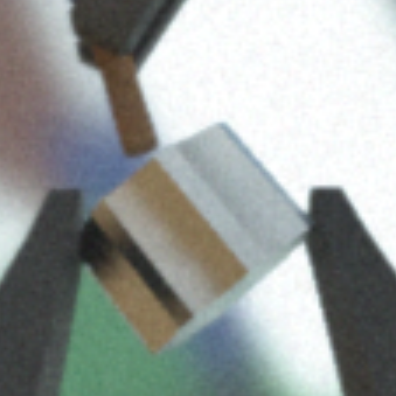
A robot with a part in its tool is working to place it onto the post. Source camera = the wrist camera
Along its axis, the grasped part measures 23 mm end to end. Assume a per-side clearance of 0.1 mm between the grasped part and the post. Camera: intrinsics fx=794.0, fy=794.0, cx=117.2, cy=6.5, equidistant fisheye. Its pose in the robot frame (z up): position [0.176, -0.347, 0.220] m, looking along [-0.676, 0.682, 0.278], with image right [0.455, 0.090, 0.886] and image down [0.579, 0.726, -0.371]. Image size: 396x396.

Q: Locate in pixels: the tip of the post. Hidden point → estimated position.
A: (141, 149)
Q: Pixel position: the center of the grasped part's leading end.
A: (154, 188)
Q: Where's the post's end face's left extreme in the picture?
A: (123, 154)
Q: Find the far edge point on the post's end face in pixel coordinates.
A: (143, 155)
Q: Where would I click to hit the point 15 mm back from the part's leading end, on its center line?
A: (208, 254)
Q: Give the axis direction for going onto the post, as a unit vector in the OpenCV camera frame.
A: [-0.26, -0.82, 0.51]
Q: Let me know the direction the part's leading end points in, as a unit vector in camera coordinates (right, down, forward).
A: [-0.59, -0.68, 0.43]
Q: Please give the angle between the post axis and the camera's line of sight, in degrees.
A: 69
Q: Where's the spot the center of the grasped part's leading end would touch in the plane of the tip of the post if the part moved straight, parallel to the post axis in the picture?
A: (141, 144)
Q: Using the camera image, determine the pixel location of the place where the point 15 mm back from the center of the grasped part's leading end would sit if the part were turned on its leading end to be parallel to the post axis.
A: (179, 268)
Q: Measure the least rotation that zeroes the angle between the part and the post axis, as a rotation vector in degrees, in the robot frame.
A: [-6, 20, 1]
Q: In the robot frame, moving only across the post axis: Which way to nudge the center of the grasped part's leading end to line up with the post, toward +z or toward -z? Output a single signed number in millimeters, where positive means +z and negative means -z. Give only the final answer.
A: 0.3
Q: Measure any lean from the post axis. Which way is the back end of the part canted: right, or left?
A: It's canted right.
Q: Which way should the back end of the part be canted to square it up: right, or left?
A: It should be canted left.
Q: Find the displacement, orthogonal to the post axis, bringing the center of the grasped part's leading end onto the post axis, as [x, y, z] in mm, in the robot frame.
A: [-0.6, 2.3, 0.3]
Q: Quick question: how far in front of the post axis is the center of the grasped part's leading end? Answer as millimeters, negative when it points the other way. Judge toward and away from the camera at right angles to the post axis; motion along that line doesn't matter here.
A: 2.4
